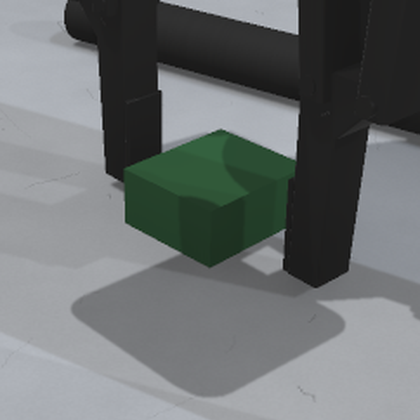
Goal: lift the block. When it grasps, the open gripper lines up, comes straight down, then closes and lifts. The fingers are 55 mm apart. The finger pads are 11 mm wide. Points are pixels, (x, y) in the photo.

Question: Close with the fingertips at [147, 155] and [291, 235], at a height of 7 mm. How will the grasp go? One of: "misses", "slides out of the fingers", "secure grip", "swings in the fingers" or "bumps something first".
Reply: secure grip
